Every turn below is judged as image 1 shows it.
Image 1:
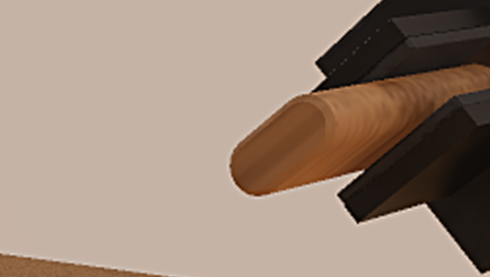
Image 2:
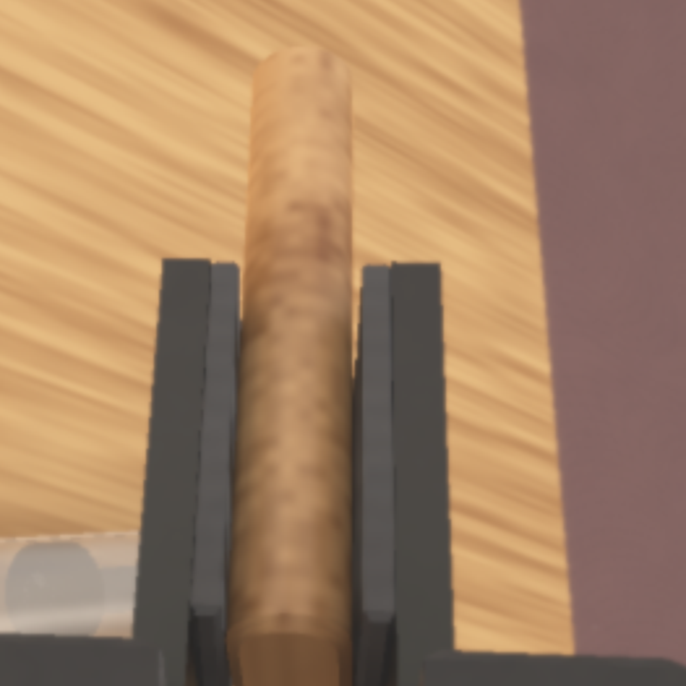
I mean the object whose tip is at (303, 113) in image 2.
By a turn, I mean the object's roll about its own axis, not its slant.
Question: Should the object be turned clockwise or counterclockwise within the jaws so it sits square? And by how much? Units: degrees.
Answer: counterclockwise, 3°
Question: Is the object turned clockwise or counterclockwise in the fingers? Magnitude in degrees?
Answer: clockwise, 3°
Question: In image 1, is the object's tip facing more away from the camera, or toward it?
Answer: toward
